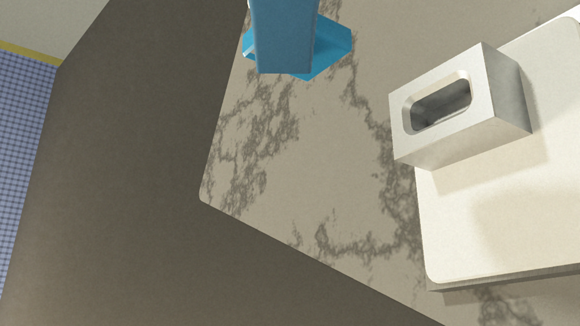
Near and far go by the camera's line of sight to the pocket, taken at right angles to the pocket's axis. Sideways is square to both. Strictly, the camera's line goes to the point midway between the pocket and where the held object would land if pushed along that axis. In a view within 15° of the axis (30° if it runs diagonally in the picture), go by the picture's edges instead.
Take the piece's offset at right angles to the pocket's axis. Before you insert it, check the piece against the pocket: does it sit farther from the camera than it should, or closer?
Farther
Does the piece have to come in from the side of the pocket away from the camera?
Yes
